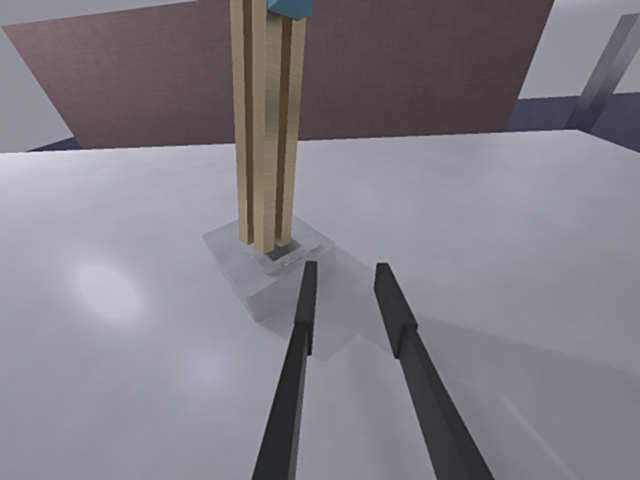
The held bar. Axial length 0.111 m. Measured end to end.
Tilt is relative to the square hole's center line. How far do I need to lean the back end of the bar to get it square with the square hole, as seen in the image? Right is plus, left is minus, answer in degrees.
-14°

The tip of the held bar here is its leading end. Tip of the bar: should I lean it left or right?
Right.

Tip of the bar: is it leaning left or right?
Left.

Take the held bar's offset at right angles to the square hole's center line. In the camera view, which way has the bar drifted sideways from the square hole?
To the left

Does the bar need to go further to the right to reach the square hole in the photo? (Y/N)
Y

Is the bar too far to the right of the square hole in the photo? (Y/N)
N

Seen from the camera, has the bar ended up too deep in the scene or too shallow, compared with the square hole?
Too shallow

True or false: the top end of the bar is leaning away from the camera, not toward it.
True

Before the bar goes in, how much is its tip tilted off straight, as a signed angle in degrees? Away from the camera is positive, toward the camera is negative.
-7°

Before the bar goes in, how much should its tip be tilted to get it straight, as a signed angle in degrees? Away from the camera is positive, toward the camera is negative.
+7°

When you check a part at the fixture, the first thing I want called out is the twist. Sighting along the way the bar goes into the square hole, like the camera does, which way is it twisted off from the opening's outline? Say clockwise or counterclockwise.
counterclockwise

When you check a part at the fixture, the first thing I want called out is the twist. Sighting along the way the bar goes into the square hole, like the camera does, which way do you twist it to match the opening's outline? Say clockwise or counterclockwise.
clockwise
